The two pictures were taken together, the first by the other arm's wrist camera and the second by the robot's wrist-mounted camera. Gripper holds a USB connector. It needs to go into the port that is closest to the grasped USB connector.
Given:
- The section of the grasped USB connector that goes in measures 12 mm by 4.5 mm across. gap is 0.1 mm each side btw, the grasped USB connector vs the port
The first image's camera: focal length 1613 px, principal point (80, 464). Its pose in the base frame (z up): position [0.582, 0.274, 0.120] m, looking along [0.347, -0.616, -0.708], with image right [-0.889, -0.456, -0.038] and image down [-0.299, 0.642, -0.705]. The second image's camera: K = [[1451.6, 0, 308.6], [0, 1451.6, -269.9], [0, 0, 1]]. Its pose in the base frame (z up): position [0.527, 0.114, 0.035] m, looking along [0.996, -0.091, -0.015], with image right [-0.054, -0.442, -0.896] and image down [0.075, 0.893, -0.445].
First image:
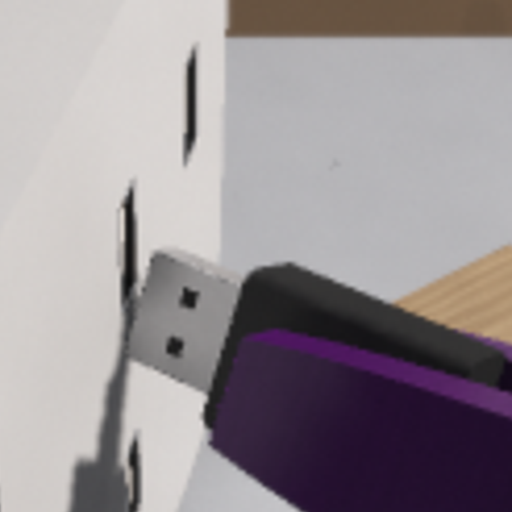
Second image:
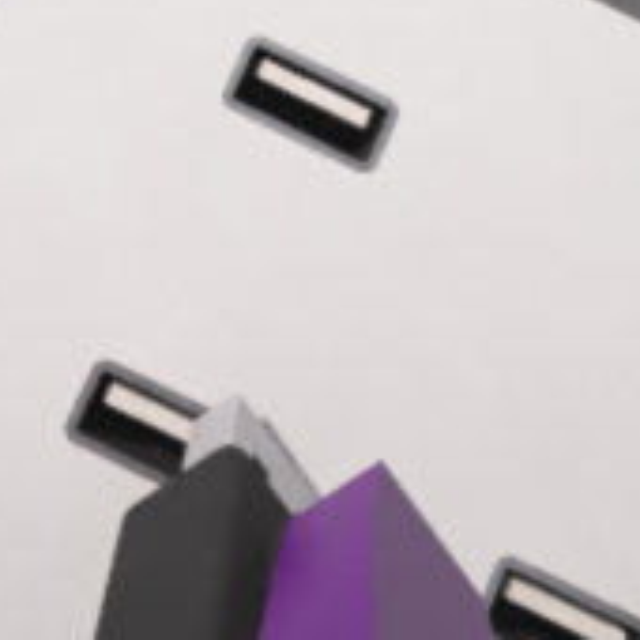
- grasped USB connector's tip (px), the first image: (148, 300)
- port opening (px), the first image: (127, 247)
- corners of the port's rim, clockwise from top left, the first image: (133, 184), (134, 280), (123, 308), (120, 211)
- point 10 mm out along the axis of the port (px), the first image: (224, 261)
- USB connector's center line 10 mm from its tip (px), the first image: (227, 336)
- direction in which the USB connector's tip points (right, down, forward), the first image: [-0.80, -0.41, 0.45]
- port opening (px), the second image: (161, 434)
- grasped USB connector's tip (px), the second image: (260, 468)
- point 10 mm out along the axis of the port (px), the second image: (166, 467)
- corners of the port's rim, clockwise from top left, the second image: (102, 368), (247, 438), (219, 501), (73, 430)
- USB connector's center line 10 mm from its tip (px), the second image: (252, 555)
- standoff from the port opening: 2 mm
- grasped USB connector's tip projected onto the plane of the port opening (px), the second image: (258, 463)
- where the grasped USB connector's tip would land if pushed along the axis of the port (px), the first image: (132, 298)
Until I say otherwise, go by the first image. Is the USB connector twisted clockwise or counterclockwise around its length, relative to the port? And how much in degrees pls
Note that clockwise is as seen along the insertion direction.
28° clockwise
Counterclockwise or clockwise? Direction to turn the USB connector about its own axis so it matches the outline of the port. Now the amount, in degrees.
28° counterclockwise
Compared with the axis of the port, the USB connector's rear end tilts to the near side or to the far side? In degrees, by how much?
16° to the near side
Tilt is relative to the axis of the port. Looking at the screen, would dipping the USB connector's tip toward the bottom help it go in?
Yes
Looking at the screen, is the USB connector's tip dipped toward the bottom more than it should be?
No
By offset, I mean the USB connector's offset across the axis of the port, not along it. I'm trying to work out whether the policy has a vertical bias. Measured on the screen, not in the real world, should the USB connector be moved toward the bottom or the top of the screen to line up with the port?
Top
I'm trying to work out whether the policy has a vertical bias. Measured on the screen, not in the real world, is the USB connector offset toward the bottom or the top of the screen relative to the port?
Bottom
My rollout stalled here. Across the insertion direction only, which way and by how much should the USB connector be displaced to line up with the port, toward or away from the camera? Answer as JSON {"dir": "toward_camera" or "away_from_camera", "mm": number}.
{"dir": "toward_camera", "mm": 6}
